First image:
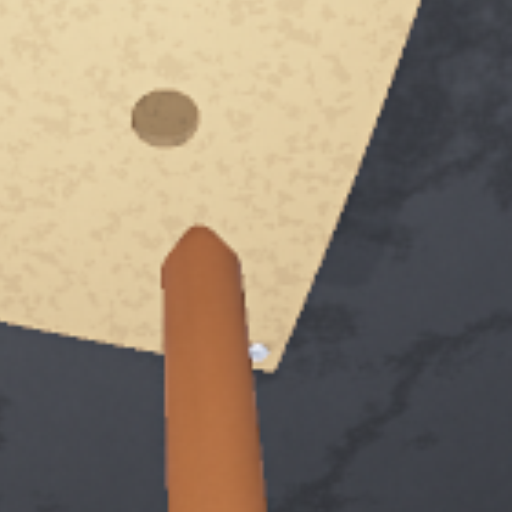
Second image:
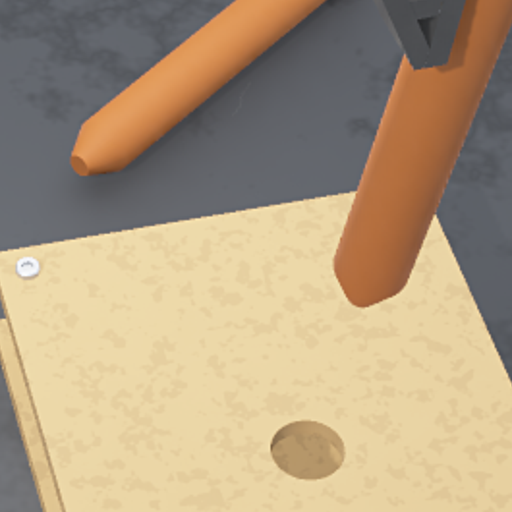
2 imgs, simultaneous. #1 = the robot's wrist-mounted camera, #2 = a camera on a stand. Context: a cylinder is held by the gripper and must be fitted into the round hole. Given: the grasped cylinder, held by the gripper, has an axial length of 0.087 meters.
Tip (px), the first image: [198, 236]
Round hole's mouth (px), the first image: [165, 119]
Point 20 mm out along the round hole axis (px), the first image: [165, 178]
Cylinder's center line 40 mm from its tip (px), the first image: [213, 452]
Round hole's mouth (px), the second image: [307, 449]
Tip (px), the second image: [361, 295]
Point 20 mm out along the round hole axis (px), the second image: [321, 374]
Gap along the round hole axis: 36 mm
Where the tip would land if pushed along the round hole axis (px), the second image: [333, 438]
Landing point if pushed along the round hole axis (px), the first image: [193, 118]
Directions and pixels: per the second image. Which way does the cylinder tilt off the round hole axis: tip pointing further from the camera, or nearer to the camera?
Further
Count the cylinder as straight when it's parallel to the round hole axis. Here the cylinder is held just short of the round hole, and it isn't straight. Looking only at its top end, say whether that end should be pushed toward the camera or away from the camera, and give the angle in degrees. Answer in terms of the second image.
Away from the camera, 5°
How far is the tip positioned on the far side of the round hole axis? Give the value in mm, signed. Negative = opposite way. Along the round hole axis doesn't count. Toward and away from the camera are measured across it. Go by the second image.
3
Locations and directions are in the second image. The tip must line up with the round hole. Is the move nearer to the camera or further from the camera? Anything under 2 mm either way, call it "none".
Nearer
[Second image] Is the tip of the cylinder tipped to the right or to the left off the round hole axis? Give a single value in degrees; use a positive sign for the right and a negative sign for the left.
-6
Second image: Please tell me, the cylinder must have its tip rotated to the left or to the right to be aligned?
To the right.
